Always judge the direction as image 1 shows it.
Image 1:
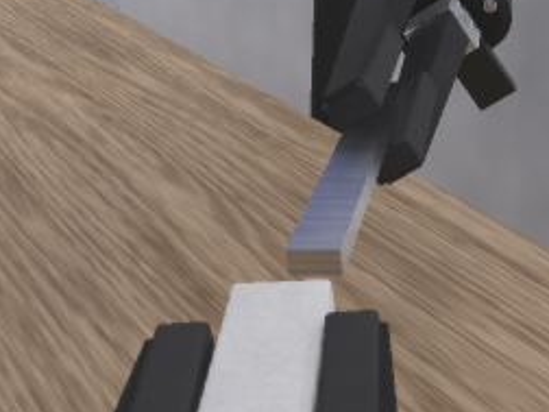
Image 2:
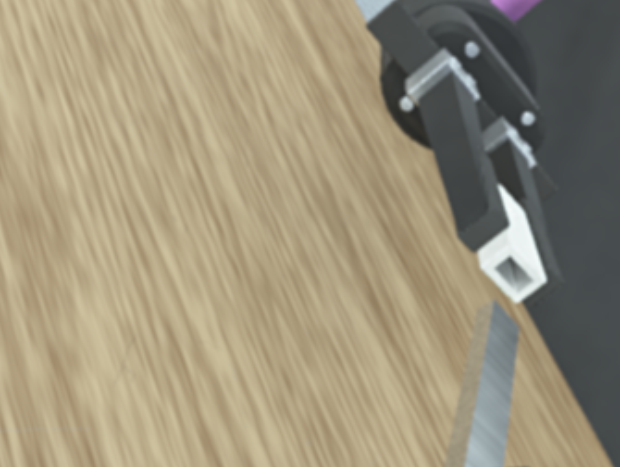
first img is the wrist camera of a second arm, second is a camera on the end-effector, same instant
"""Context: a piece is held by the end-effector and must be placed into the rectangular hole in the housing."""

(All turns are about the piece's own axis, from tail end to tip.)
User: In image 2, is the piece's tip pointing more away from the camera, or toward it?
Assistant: away
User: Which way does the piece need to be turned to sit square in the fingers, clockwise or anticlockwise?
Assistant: anticlockwise
